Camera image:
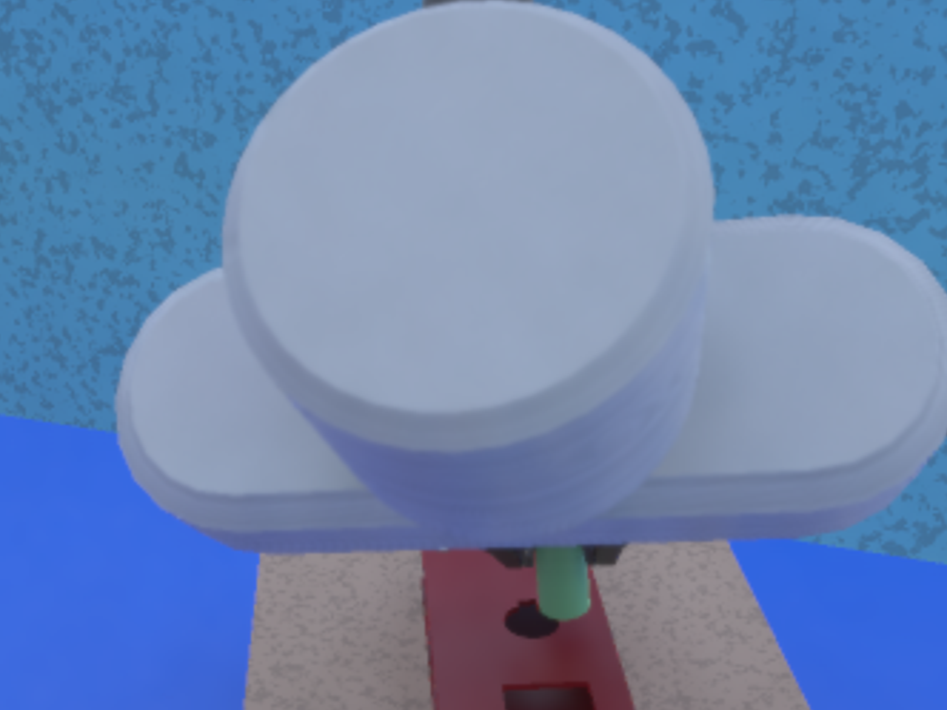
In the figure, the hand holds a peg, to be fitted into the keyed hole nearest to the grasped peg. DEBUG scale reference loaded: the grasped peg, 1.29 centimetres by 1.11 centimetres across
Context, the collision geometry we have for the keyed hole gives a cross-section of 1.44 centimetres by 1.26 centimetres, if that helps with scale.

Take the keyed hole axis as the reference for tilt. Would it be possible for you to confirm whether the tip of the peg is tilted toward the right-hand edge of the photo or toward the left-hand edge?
It is tilted toward the right-hand edge.
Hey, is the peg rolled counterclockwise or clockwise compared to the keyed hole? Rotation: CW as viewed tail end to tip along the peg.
Clockwise
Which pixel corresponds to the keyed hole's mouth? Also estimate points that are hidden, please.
(531, 621)
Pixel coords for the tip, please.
(564, 606)
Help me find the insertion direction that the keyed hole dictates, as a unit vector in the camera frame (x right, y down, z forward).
[0.03, 0.85, 0.52]
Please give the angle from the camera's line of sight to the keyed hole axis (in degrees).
52
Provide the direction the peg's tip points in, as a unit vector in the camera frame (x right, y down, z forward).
[0.14, 0.85, 0.51]
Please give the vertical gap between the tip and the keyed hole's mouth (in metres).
0.006
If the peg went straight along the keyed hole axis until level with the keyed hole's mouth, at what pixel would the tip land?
(563, 628)
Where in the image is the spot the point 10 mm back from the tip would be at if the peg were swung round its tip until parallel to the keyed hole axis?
(567, 569)
